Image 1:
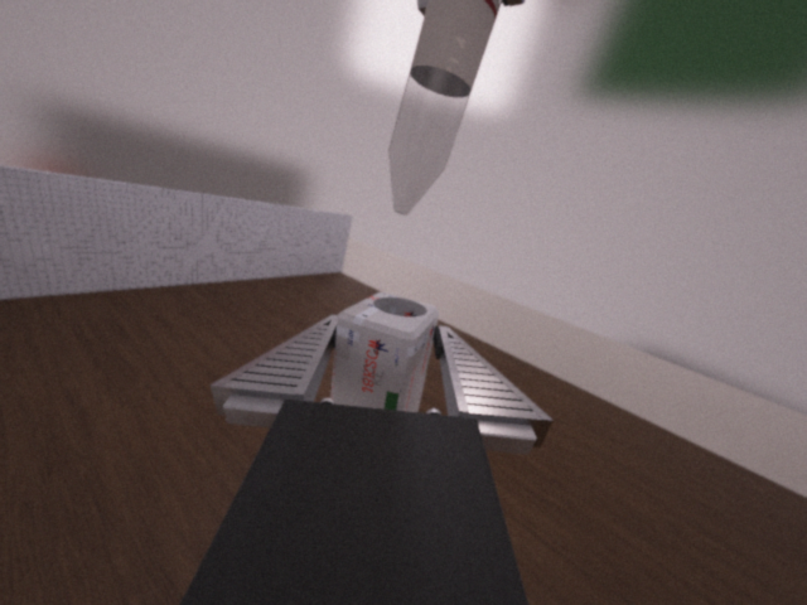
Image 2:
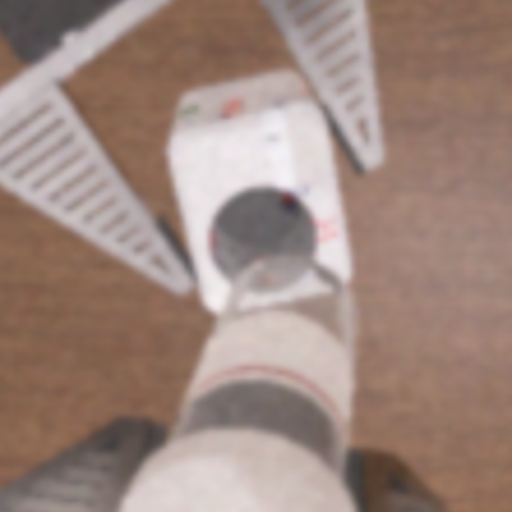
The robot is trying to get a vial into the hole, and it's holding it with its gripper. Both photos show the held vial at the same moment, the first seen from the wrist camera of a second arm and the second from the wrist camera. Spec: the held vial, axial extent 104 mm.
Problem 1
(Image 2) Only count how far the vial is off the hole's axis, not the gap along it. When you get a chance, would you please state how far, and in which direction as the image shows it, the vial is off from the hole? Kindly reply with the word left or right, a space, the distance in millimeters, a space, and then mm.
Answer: right 5.7 mm

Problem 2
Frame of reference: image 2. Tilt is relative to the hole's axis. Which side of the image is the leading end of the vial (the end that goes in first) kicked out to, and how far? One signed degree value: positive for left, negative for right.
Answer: -8.6°

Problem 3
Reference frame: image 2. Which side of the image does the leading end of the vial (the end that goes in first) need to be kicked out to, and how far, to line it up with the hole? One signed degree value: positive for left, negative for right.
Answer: 8.6°

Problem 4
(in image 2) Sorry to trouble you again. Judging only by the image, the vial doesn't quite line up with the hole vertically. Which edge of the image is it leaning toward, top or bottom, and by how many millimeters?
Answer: Top, 4.0 mm

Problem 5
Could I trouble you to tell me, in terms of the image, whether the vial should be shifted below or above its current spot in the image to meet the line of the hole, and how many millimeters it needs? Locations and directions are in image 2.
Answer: Below, 4.0 mm

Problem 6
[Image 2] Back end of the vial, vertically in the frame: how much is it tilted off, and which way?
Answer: 3.1°, down

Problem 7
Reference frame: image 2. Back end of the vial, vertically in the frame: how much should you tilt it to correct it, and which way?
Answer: 3.1°, up
